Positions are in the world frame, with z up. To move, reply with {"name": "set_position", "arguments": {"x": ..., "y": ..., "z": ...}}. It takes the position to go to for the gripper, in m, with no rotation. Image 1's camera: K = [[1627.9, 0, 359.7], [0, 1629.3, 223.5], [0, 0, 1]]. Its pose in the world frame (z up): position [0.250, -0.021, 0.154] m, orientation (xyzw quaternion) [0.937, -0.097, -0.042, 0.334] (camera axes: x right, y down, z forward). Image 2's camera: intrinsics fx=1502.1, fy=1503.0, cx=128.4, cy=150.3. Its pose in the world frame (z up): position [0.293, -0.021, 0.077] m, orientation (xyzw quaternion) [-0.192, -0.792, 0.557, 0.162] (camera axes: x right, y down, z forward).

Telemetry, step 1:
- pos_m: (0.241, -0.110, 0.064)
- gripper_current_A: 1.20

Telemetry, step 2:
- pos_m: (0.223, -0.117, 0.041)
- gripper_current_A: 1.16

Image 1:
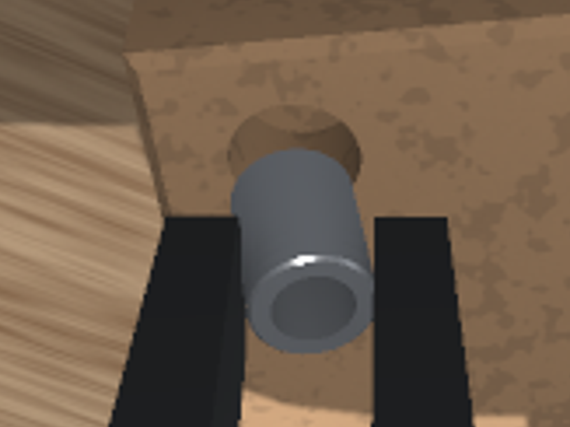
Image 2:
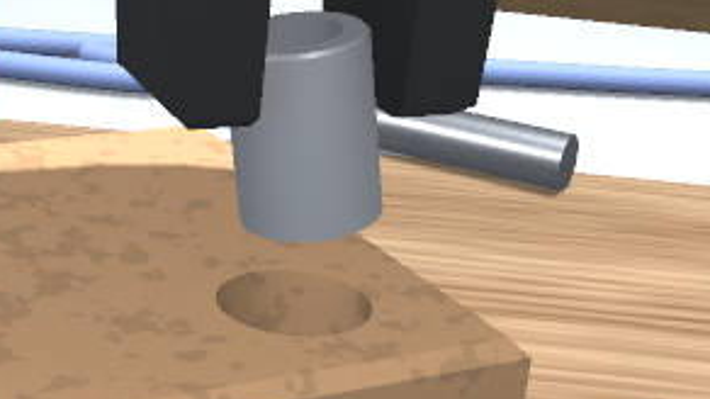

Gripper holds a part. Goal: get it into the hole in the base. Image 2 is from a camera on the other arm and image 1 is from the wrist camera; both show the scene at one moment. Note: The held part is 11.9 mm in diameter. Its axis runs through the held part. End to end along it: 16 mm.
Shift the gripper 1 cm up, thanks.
{"name": "set_position", "arguments": {"x": 0.223, "y": -0.117, "z": 0.051}}
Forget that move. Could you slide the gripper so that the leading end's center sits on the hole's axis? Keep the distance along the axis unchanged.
{"name": "set_position", "arguments": {"x": 0.222, "y": -0.119, "z": 0.041}}
